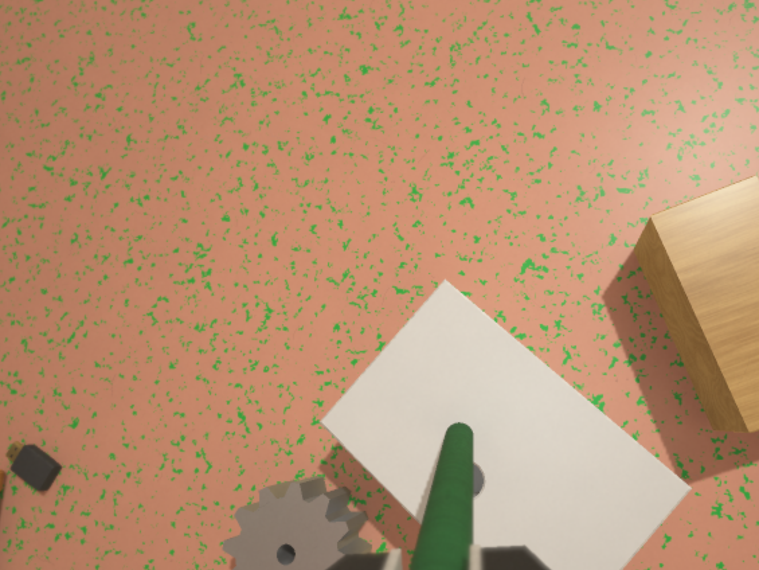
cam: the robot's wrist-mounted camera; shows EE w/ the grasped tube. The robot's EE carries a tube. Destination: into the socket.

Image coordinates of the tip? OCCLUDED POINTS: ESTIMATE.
(459, 436)
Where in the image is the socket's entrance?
(464, 480)
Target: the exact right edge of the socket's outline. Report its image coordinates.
(483, 481)
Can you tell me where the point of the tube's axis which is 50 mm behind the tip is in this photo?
(453, 481)
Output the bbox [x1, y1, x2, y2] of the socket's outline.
[446, 461, 483, 499]
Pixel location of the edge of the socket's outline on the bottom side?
(464, 500)
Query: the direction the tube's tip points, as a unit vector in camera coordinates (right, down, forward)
[0.02, -0.01, 1.00]
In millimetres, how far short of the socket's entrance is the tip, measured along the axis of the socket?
Can't tell exactly from nearly end-on: roughly 0 to 6 mm. A side view would help.
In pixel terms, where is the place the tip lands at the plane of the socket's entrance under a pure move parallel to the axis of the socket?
(460, 436)
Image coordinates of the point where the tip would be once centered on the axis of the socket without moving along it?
(463, 481)
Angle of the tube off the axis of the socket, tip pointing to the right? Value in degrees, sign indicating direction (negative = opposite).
-8
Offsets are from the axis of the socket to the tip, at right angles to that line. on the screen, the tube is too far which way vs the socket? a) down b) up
b
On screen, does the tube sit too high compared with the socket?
Yes
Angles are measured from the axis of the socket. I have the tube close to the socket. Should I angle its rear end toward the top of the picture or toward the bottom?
Top
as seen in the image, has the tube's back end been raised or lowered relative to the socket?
it's been lowered.
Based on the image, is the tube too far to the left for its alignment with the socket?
Yes
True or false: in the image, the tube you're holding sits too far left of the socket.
True
